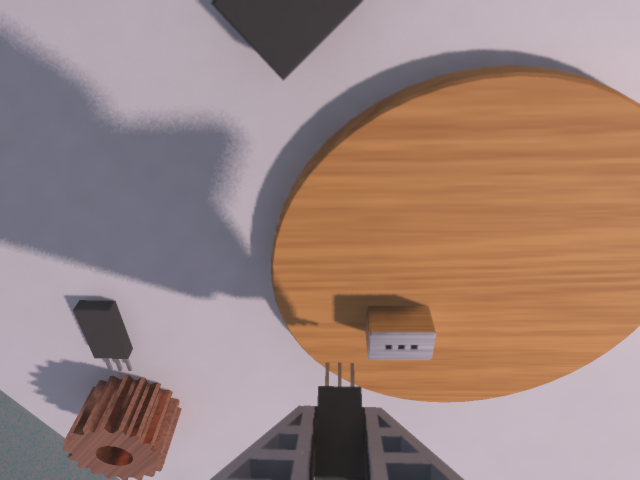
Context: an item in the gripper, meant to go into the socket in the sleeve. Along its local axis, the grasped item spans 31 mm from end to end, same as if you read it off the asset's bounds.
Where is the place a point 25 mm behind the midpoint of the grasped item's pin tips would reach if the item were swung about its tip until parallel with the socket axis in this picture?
[341, 449]
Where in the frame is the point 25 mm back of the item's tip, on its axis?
[339, 454]
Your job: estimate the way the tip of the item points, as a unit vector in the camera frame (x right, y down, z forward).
[0.04, -0.64, 0.76]
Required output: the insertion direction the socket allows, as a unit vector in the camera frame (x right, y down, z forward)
[0.02, -0.57, 0.82]
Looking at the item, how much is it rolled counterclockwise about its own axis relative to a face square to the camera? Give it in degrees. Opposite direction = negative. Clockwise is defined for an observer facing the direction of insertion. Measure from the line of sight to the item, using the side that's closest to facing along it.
0
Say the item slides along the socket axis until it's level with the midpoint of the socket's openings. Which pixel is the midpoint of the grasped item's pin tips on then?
[339, 363]
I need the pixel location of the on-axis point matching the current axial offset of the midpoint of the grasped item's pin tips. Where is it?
[401, 348]
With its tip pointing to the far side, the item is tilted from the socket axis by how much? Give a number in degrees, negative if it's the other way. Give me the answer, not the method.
-5
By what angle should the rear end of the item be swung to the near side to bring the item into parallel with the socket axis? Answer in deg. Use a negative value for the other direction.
5
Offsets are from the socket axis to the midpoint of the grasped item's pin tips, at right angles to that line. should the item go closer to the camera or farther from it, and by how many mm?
closer to the camera, 4.7 mm
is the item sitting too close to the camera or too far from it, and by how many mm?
too far from the camera, 4.7 mm
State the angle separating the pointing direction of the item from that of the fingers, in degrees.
25 deg
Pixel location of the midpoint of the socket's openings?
[401, 347]
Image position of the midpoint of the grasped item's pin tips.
[339, 363]
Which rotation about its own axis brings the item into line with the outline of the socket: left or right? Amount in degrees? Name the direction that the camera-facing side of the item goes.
0 deg
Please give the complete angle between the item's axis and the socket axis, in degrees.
5 deg
